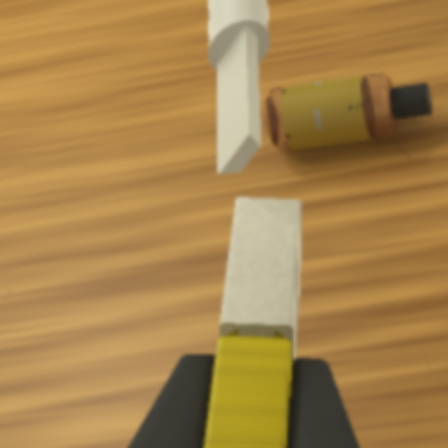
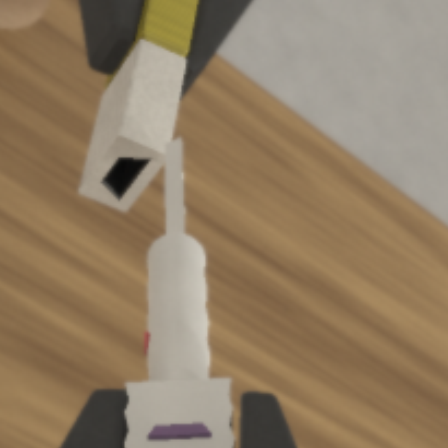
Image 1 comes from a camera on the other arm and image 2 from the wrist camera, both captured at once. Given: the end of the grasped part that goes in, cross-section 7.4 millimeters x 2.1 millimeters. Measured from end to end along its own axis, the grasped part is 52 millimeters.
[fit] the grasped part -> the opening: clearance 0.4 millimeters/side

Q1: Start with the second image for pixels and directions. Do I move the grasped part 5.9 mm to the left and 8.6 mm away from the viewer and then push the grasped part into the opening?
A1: No. Tilt the grasped part's rear end 8.0° to the left and 6.2° away from the viewer, pivoting on its tip. Turn it 27.9° clockwise, as seen from its rear end. Then make that move, and guide it straight in.
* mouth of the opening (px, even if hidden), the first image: x=268, y=243
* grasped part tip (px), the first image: x=242, y=156
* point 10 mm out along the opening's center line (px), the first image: x=274, y=182
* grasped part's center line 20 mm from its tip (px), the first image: x=238, y=27
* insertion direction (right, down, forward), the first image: [-0.03, 0.63, -0.78]
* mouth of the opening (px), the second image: x=122, y=175
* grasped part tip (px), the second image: x=173, y=158
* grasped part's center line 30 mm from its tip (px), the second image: x=178, y=358
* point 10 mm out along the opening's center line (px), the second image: x=108, y=236
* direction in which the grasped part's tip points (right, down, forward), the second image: [-0.07, -0.67, 0.74]
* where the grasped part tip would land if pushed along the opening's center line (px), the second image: x=177, y=140
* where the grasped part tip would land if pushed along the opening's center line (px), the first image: x=239, y=175

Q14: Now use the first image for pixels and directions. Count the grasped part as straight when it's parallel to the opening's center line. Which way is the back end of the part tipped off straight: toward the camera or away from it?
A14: The back end is tipped toward the camera.

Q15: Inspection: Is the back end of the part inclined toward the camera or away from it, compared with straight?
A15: The back end is inclined 7.7° toward the camera.

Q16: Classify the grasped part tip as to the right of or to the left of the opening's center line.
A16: left

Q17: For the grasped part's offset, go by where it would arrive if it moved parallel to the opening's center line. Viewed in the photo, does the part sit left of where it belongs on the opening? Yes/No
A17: Yes
